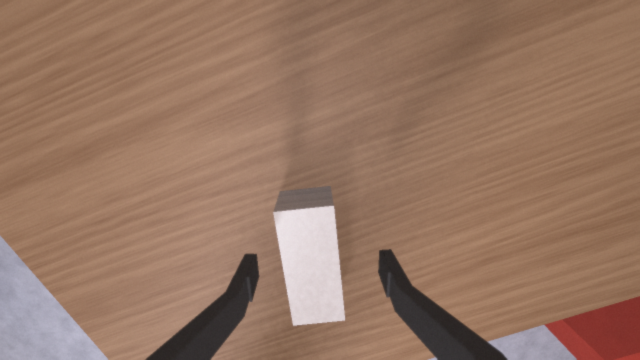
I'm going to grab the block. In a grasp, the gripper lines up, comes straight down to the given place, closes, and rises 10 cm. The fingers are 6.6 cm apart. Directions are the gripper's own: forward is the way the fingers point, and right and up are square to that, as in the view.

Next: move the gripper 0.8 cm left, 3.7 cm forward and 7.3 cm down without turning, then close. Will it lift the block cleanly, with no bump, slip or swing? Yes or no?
No

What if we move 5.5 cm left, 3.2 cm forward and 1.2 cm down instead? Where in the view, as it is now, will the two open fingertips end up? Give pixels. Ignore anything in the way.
(185, 254) and (284, 250)

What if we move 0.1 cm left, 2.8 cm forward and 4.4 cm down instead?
(269, 294) and (365, 291)

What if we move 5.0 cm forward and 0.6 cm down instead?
(271, 229) and (363, 226)

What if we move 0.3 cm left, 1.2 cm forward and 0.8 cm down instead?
(257, 264) and (368, 260)

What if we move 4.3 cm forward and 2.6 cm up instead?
(266, 192) and (366, 189)

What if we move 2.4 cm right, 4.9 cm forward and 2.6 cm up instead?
(302, 187) and (399, 184)

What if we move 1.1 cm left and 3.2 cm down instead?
(244, 312) and (357, 308)
